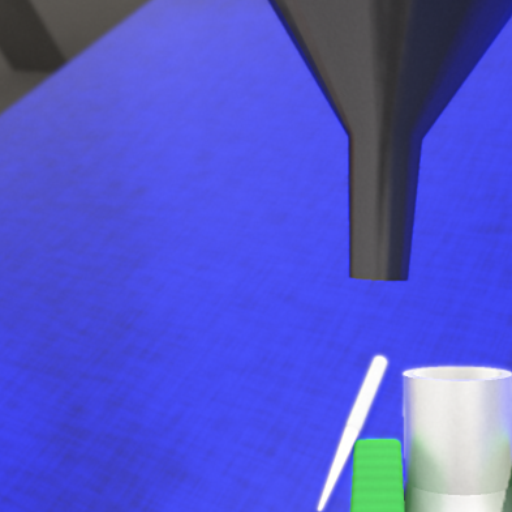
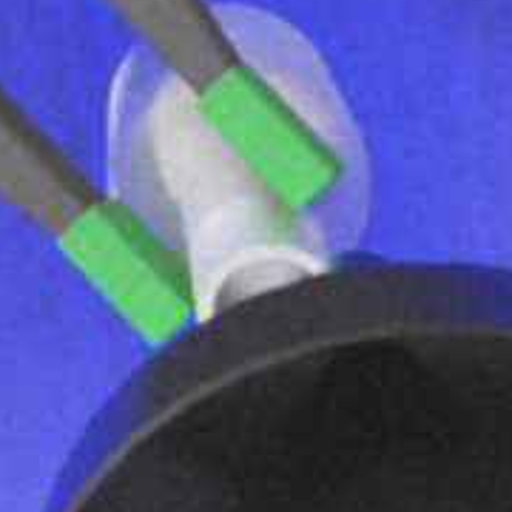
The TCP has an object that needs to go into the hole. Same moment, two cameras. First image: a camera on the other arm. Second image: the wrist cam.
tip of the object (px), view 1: (378, 279)
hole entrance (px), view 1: (457, 373)
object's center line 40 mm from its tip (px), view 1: (389, 43)
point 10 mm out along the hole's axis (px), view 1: (456, 314)
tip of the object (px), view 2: (356, 289)
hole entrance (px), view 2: (269, 311)
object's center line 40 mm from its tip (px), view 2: (388, 473)
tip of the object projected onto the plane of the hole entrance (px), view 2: (336, 236)
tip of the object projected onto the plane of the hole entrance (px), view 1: (379, 374)
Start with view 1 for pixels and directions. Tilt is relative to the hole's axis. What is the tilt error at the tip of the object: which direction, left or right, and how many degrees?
Left, 3.7°
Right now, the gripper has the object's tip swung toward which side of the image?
Left
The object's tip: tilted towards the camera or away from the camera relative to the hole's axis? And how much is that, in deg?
away, 3.2°
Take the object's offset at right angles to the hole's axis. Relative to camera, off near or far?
Near
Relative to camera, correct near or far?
Far
